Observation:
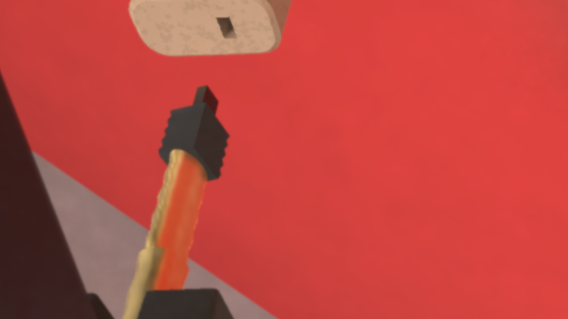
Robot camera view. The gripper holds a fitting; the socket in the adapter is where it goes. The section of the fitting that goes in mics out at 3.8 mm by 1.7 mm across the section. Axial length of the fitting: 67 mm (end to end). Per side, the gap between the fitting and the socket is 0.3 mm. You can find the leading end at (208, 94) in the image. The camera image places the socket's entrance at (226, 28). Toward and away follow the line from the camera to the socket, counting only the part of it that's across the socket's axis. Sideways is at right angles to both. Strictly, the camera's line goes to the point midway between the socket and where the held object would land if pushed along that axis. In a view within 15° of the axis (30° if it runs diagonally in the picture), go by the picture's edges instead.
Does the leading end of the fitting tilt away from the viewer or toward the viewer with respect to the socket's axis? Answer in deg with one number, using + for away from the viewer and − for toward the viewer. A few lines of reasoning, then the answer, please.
If it were straight, the fitting would be seen about 44° from end-on
It's seen about 43° from end-on
Its tail end leans 44 - 43 = 1° toward the viewer, so its leading end points away from the viewer
Answer: 1
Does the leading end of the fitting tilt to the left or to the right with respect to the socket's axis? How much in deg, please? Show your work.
Leading end at (208, 94)
30 mm back along its center line: (173, 228)
If it were straight, that would be at (163, 229)
The difference has a component of 9.1 px to the right
At about 7.5 px/mm, that's 9.1 / 7.5 = 1.2 mm
Its tail end leans asin(1.2 / 30) = 2° that way, so its leading end points to the left
Answer: 2 deg left
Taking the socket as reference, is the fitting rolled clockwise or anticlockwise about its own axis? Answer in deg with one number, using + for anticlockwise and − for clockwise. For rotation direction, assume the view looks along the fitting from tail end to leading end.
11
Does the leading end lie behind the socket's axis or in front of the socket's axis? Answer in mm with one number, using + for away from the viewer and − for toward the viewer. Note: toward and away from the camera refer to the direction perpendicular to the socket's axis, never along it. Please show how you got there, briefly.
Leading end at (208, 94), socket at (226, 28)
Gap along the axis ≈ 10.7 mm
Pushed straight in, it lands at (221, 53)
Its miss has a component of 25.4 px away from the viewer
Scale that way ≈ 4.4 px/mm
Offset = 25.4 / 4.4 = 5.8 mm
Answer: 5.8
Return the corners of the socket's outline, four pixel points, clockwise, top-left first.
(216, 17), (229, 17), (237, 38), (224, 38)
